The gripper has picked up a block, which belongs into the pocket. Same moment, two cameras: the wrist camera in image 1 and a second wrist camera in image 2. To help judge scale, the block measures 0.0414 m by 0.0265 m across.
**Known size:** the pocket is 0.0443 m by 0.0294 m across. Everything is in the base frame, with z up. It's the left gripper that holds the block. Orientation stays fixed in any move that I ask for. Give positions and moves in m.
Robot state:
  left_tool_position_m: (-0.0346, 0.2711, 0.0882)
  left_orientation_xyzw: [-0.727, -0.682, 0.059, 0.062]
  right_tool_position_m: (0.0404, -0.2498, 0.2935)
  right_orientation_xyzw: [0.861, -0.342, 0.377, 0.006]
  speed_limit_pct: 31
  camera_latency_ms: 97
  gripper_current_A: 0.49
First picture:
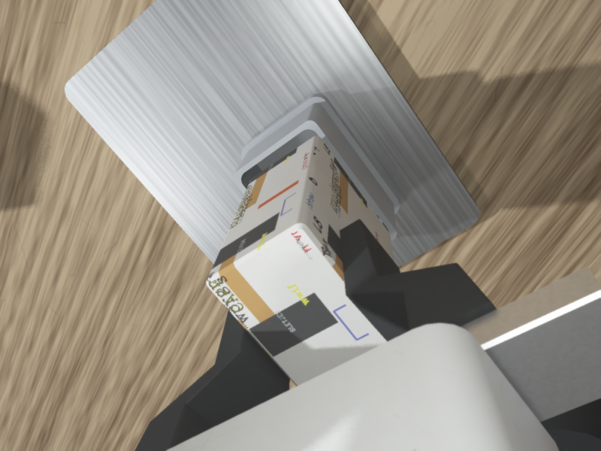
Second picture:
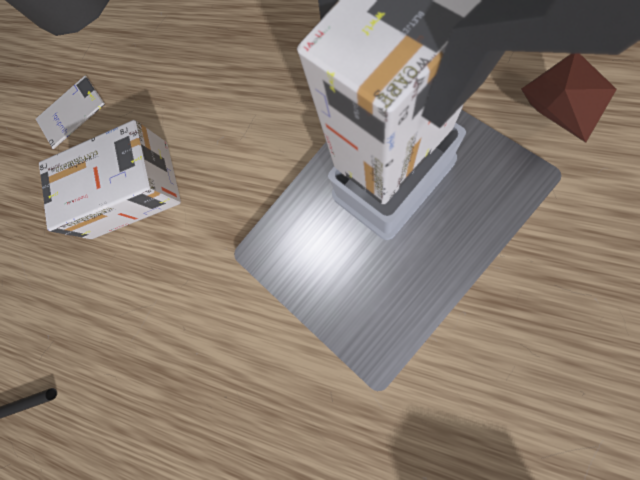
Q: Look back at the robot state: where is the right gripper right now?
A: (0.0404, -0.2498, 0.2935)
